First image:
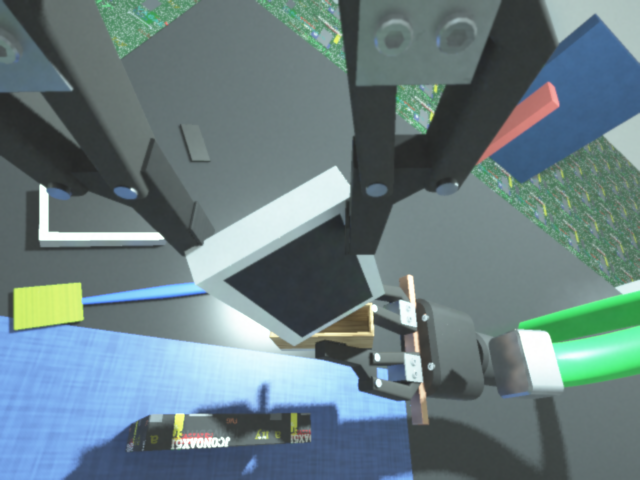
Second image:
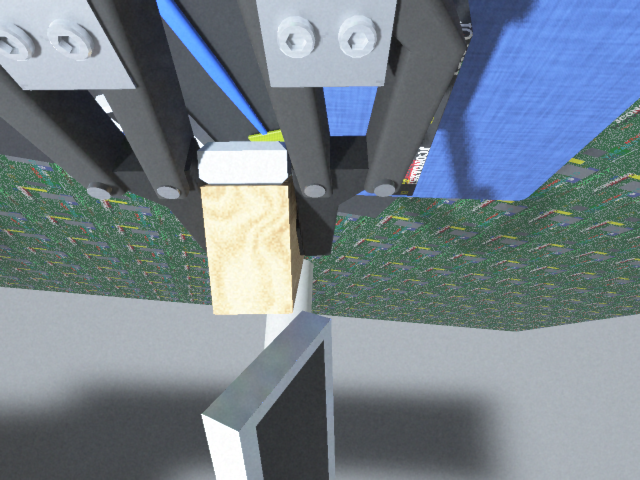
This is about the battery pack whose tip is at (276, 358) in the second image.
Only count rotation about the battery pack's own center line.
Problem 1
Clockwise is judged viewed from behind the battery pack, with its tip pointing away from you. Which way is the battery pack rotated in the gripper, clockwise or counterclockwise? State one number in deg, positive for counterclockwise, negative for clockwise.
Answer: 27.3
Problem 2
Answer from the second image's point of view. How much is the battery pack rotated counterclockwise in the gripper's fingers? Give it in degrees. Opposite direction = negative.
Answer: -27.3
